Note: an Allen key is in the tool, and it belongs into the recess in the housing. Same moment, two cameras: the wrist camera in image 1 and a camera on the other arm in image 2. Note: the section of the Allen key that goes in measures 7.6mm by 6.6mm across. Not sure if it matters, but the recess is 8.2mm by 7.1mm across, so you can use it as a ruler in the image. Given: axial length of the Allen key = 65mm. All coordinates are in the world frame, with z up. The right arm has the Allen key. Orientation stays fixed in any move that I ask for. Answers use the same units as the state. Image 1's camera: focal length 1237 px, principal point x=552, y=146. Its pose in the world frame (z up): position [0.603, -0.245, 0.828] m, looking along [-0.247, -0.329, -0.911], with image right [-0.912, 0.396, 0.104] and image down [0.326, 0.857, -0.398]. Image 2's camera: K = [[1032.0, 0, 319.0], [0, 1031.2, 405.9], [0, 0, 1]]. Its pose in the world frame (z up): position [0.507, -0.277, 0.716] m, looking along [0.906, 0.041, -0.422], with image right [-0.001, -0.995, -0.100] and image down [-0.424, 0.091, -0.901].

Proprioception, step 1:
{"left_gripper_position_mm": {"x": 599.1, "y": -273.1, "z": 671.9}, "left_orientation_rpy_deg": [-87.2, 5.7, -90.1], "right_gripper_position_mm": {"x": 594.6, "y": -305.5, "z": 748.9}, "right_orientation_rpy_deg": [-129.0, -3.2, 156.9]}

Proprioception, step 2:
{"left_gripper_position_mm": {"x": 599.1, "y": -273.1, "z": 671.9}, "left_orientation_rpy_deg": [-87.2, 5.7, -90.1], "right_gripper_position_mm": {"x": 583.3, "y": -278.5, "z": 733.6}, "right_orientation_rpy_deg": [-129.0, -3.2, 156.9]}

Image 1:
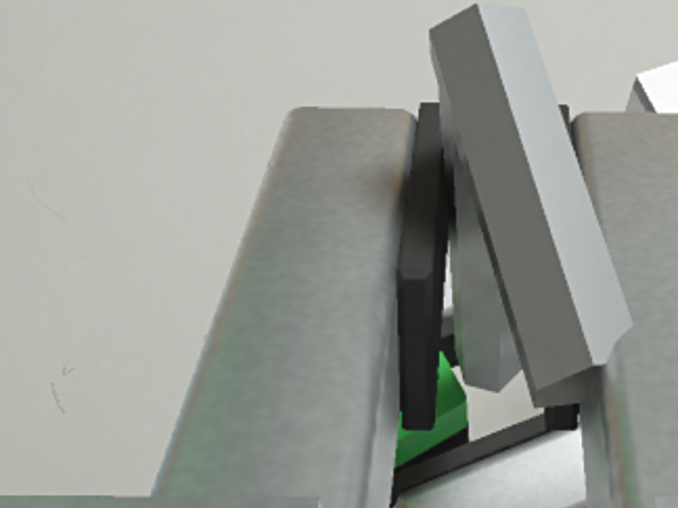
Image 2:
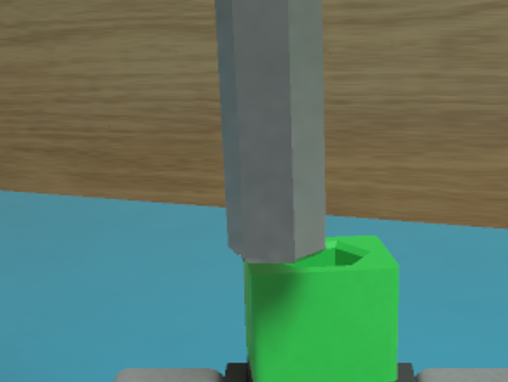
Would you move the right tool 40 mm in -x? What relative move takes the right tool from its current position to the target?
{"x": -40.0, "y": 0.0, "z": 0.0}
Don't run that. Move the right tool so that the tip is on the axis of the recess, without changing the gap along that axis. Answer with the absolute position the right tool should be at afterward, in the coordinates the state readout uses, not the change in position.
{"x": 593.0, "y": -281.6, "z": 733.1}
